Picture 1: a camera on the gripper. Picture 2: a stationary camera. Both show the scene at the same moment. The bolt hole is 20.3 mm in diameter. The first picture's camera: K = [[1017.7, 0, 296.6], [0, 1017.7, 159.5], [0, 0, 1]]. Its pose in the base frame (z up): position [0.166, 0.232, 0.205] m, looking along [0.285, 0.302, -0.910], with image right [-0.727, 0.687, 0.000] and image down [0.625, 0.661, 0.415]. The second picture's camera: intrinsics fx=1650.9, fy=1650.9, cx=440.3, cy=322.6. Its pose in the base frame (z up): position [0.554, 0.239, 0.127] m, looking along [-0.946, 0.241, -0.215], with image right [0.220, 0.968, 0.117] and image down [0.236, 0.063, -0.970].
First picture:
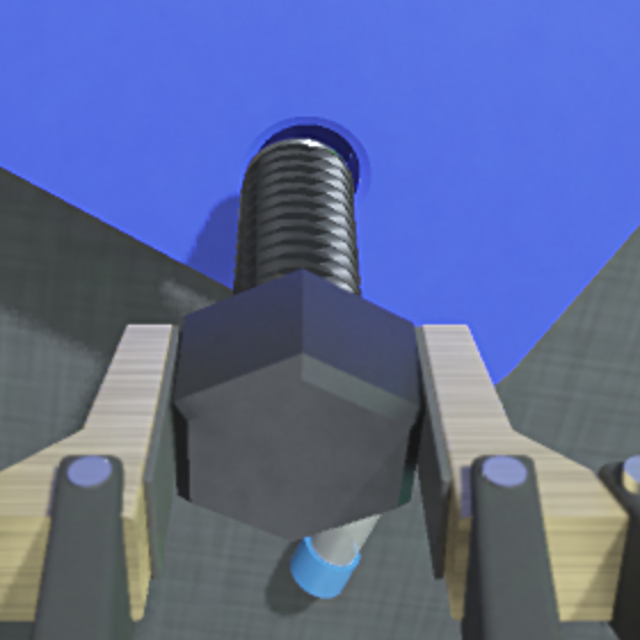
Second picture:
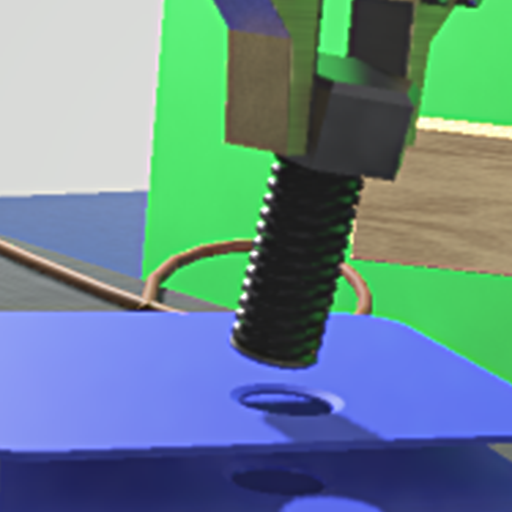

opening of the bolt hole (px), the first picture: (306, 176)
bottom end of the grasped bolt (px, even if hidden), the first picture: (297, 181)
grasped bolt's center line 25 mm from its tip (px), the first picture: (297, 274)
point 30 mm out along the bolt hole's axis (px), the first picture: (308, 256)
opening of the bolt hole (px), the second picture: (287, 399)
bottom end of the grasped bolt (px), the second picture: (273, 352)
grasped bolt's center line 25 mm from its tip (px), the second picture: (301, 241)
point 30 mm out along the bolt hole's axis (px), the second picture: (301, 260)
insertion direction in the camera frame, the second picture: [-0.12, 0.97, 0.21]
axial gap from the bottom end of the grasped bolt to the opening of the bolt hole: 10 mm
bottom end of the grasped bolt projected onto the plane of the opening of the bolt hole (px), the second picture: (268, 396)
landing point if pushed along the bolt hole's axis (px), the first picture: (297, 159)
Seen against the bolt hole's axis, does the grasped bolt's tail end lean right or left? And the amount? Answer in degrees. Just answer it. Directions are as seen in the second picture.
8° right
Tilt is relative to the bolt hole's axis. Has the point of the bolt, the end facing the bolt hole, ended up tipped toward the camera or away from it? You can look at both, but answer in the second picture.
Away from it
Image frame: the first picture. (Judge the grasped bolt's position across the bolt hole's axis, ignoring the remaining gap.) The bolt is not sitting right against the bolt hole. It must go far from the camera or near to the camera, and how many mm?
Far from the camera, by 4 mm.
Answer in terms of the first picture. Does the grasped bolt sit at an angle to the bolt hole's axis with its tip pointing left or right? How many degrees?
0°
